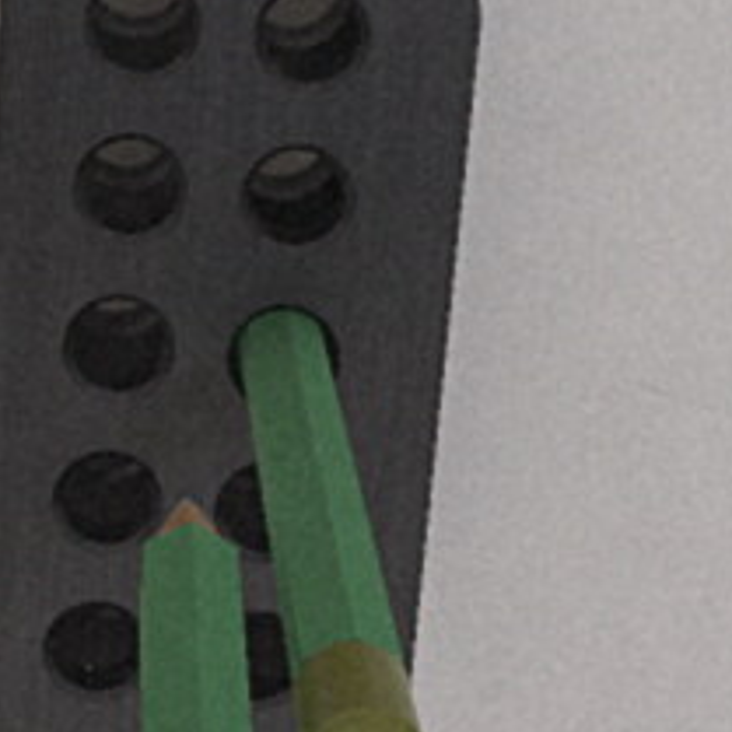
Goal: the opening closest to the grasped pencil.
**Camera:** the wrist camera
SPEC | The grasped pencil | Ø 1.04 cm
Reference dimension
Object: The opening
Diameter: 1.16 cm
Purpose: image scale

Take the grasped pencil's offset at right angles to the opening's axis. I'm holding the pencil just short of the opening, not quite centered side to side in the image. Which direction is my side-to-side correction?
Leftward.
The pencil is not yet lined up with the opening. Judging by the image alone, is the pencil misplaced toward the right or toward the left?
Toward the right
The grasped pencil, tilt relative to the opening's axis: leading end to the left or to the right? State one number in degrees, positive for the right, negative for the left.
1
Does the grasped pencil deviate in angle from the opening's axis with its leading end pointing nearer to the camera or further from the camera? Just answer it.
nearer
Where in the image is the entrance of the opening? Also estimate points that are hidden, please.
(118, 348)
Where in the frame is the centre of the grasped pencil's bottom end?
(186, 502)
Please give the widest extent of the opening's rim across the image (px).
97 px
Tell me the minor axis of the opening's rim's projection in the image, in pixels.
91 px
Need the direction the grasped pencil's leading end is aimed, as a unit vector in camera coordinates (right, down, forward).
[0.00, -0.32, 0.95]
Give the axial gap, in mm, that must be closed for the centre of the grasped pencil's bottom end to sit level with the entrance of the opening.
49.3 mm
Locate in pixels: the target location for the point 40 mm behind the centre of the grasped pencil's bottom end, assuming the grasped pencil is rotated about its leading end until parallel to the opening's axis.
(200, 672)
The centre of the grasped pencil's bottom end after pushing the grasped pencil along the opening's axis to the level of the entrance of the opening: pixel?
(172, 347)
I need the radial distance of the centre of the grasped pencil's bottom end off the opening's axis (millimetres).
6.4 mm
